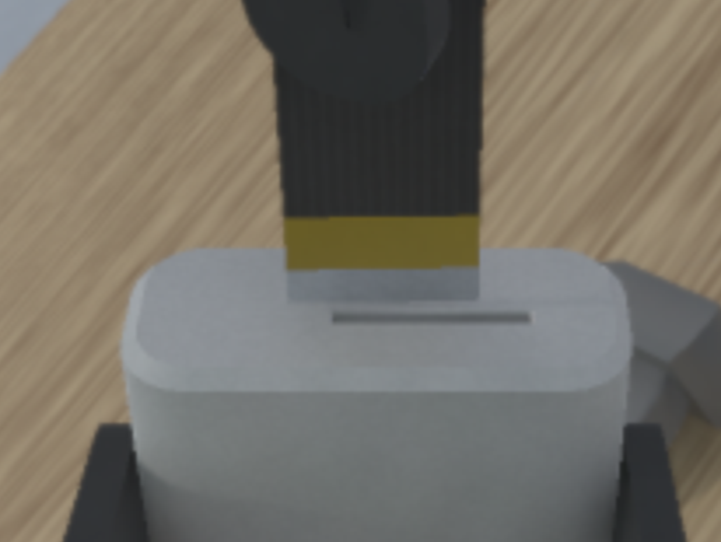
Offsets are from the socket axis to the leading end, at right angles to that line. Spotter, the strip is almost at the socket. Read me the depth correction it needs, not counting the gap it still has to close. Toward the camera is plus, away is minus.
+1.6 mm
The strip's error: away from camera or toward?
Away from the camera.
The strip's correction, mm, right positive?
4.6 mm
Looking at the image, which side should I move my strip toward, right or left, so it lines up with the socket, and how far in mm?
Right, 4.6 mm
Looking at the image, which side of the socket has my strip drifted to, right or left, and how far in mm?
Left, 4.6 mm
